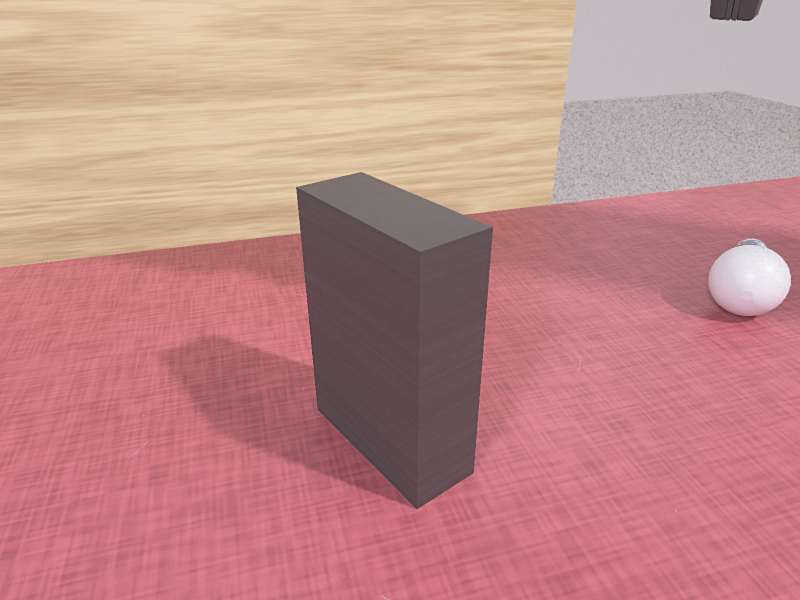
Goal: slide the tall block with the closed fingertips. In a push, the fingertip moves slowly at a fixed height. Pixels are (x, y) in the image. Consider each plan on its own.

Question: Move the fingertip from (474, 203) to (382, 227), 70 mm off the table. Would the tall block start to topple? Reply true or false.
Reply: true

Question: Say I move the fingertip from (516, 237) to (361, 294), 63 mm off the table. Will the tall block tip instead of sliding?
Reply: Yes.
